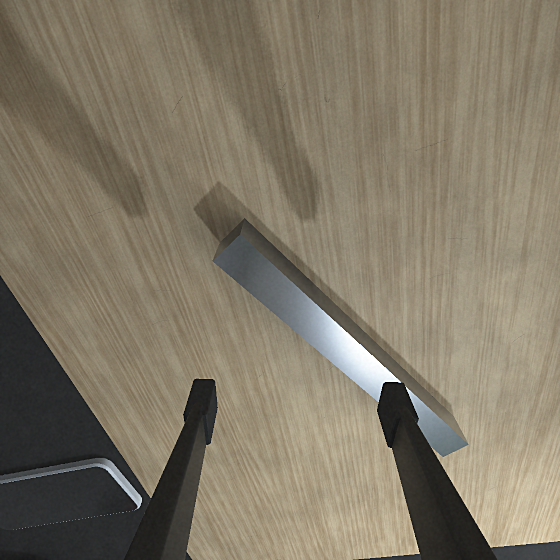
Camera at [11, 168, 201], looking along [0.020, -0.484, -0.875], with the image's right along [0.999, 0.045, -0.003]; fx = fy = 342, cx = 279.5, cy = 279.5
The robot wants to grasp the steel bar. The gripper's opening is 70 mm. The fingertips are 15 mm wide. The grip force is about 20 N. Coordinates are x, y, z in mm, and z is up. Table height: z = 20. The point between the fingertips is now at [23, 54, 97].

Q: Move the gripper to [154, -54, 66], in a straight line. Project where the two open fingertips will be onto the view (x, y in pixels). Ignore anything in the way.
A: [427, 480] and [531, 481]

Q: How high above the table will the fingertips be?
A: 46 mm

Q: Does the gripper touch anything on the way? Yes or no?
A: No

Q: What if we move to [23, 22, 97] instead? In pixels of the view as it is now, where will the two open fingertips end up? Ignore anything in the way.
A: [219, 442] and [366, 444]

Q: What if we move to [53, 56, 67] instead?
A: [285, 347] and [423, 349]

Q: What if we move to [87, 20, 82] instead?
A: [346, 423] and [481, 426]

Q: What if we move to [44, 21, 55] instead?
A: [266, 380] and [386, 382]

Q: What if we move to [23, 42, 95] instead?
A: [218, 410] and [373, 413]

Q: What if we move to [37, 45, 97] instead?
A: [249, 409] and [406, 412]

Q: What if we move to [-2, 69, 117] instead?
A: [134, 404] and [330, 408]

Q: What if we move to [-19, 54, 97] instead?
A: [117, 390] and [281, 393]
